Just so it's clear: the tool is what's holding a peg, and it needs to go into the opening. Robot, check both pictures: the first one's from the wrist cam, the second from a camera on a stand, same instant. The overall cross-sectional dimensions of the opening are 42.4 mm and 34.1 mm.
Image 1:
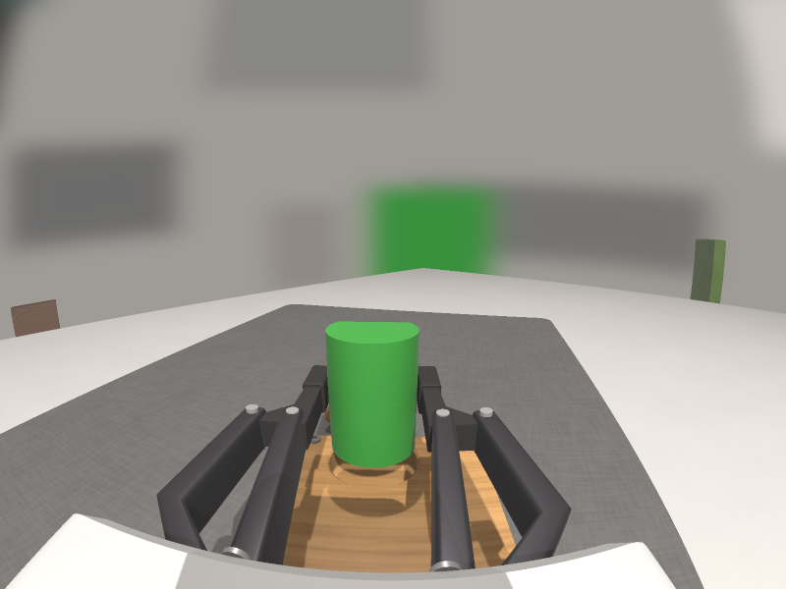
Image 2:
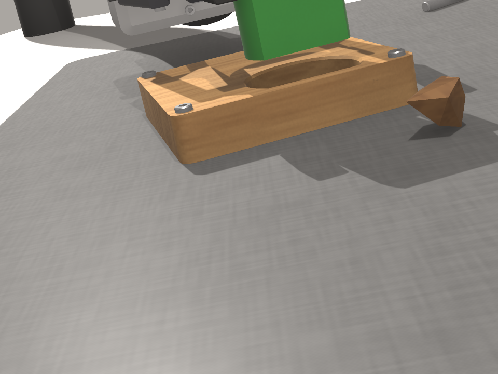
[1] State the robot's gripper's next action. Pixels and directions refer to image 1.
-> It's lined up and straight, so slide it straight in.
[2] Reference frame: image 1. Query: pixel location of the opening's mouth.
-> (373, 459)
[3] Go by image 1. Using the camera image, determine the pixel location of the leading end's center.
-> (373, 443)
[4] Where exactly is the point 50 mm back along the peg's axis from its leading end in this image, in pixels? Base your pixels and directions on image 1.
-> (372, 342)
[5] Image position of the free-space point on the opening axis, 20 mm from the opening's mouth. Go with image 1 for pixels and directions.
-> (372, 424)
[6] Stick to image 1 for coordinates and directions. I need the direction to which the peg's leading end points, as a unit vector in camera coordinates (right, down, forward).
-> [-0.01, 0.98, 0.19]
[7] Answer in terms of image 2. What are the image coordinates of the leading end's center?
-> (297, 46)
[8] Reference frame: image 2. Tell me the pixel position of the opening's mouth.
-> (302, 71)
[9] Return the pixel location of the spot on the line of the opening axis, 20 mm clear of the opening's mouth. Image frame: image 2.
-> (292, 16)
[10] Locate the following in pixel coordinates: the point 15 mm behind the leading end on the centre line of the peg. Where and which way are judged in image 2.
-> (289, 4)
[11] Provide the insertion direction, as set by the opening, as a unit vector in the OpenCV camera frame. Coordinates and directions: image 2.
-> [0.20, 0.93, 0.32]
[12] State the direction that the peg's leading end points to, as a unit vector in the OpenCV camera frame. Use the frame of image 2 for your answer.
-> [0.21, 0.93, 0.32]
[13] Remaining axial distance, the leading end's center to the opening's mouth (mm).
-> 9.4 mm
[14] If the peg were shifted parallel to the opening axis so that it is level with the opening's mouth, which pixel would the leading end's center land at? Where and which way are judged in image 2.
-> (301, 71)
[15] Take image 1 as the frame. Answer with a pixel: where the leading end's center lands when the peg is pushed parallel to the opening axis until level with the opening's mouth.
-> (373, 458)
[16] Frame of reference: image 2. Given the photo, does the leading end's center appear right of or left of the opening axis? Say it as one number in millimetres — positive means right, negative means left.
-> -0.2
